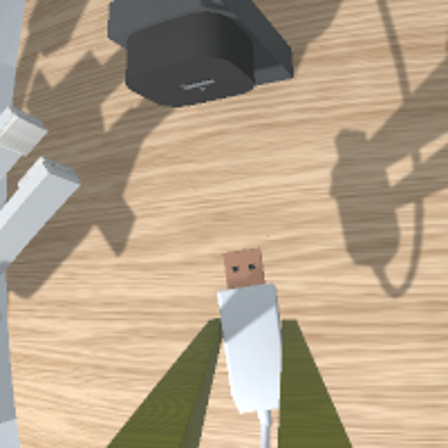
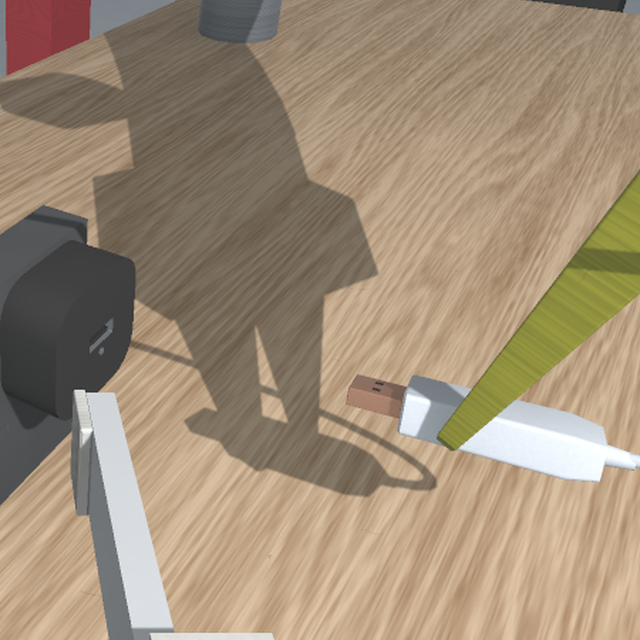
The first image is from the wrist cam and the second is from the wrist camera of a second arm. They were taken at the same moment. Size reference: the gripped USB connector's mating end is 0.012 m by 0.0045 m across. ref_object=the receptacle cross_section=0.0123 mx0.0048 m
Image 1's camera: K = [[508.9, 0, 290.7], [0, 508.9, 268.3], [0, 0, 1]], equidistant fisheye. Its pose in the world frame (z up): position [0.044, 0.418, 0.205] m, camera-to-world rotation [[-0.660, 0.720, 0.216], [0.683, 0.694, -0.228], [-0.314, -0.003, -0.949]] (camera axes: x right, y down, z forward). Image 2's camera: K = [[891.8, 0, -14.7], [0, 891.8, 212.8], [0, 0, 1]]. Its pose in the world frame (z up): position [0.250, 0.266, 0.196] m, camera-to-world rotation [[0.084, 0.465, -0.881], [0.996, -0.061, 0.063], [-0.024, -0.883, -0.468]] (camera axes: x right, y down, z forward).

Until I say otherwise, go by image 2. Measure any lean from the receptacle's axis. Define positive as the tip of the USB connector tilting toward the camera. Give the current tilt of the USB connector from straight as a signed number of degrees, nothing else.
2
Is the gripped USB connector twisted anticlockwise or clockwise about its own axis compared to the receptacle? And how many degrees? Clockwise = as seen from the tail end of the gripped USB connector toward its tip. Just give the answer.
18° clockwise
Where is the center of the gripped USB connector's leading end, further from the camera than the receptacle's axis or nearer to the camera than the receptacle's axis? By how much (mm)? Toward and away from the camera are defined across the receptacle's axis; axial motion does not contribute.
11.0 mm further
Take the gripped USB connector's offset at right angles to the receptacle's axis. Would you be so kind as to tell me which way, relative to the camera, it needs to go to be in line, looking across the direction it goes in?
Toward the camera
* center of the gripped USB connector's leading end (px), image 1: x=242, y=251
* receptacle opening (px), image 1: x=196, y=83
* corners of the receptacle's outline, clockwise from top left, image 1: x=178, y=85, x=208, y=77, x=214, y=82, x=184, y=89
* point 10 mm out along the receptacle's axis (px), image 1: x=197, y=109
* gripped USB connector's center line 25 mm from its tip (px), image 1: x=252, y=328
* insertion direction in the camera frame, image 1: [-0.07, -1.00, 0.03]
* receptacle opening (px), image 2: x=101, y=335
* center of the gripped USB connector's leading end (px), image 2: x=351, y=388
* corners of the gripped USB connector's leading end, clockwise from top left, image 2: x=357, y=373, x=353, y=390, x=345, y=404, x=348, y=386
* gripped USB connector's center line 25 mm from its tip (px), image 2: x=466, y=418
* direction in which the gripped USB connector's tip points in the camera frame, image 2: [-0.85, -0.18, 0.50]
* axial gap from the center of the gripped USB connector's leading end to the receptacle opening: 61.5 mm
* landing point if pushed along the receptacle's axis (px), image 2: x=128, y=307
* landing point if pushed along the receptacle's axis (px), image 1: x=232, y=74
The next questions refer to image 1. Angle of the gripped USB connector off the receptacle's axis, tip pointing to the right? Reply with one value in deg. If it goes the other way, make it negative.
-3
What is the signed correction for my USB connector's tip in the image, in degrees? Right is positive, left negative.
3°
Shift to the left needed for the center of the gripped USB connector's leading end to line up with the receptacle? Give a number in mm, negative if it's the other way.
12.8
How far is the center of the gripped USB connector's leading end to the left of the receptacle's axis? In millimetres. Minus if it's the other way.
-12.8
